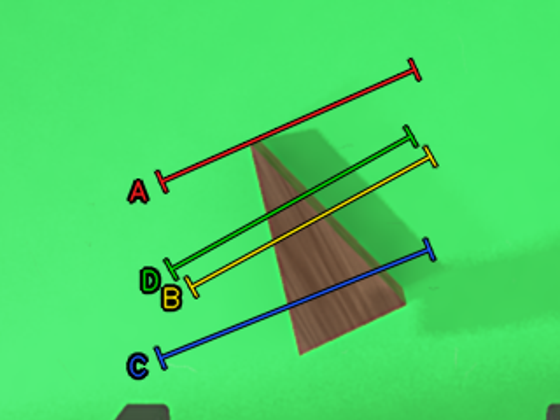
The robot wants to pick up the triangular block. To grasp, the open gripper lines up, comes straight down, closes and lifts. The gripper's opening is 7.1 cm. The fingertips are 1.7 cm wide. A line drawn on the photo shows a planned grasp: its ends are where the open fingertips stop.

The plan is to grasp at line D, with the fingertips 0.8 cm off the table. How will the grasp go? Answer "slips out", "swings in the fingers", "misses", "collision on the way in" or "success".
success
